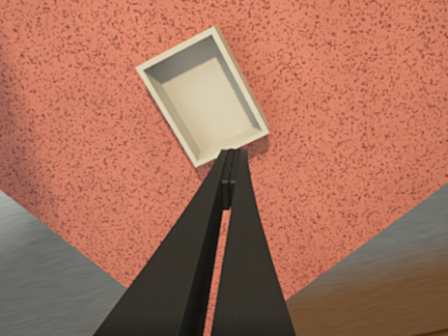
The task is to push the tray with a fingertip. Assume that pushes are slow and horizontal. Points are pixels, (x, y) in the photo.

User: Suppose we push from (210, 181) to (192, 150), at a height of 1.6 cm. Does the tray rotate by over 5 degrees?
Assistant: Yes
